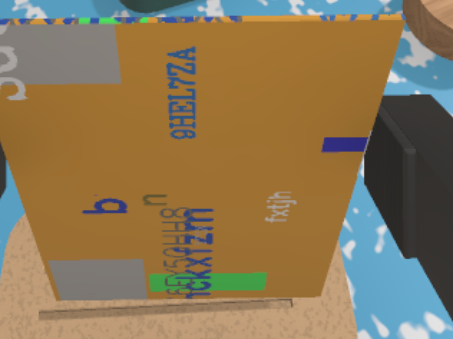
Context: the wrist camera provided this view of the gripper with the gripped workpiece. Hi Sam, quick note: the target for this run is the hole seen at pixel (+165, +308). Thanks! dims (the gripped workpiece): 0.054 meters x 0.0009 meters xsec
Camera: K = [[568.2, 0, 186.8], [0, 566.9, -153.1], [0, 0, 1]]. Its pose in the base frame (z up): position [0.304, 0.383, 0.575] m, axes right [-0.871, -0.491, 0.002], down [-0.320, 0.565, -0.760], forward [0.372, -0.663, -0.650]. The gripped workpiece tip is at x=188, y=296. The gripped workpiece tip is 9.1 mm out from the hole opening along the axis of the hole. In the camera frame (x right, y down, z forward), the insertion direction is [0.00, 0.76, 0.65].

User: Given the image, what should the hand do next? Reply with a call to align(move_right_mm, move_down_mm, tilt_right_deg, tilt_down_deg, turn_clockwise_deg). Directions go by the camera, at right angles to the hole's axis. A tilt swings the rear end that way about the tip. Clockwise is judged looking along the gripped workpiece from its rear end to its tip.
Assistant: align(-4.8, 0.3, 1, 7, -2)

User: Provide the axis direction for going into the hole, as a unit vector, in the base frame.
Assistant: [0.00, 0.00, -1.00]

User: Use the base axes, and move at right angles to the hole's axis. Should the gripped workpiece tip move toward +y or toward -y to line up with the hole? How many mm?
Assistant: +y, 2.7 mm

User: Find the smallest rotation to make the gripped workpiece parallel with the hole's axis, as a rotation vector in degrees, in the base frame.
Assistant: [-6, -4, 0]

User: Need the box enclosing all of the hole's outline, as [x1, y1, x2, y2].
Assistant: [41, 298, 288, 319]

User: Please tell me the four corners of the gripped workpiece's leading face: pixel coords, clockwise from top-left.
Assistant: x=63, y=295, x=312, y=292, x=313, y=297, x=63, y=301

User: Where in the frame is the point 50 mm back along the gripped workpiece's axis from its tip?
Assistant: x=185, y=171

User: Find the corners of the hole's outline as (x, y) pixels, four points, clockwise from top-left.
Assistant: x=42, y=311, x=286, y=298, x=288, y=306, x=41, y=319

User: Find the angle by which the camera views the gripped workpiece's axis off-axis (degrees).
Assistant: 18°

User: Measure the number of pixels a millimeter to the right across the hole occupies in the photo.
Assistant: 4.6

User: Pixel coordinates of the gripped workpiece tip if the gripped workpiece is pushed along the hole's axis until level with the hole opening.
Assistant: x=188, y=306
